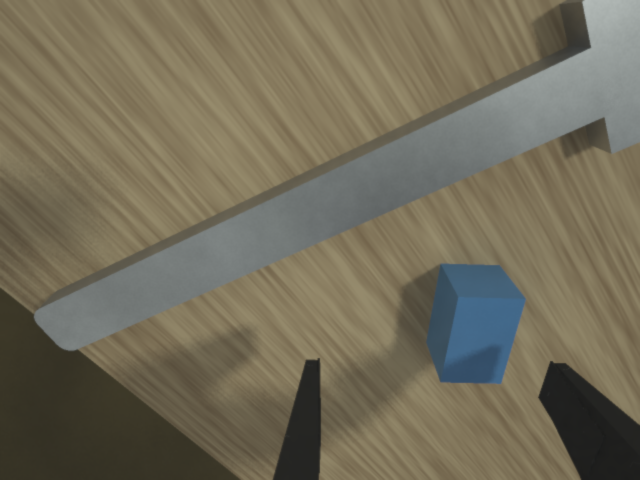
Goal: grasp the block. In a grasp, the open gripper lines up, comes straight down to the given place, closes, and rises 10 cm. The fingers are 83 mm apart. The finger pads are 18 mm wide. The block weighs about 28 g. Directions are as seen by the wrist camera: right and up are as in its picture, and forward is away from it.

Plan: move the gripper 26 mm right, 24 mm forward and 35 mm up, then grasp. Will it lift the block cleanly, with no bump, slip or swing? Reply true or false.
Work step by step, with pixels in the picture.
Open fingertips: (380, 274) and (575, 278)
Their height above the table: 11 mm
Way in: clear.
The fingers overlap it by 16 mm from their tips.
Width at the pads: 26 mm
Once gripped, the pads press on it head-on.
Weight: about 28 g
Center of mass: (470, 323), 19 mm horizontally from the middle of where it's gripped
The pads can hold that.
Answer: true
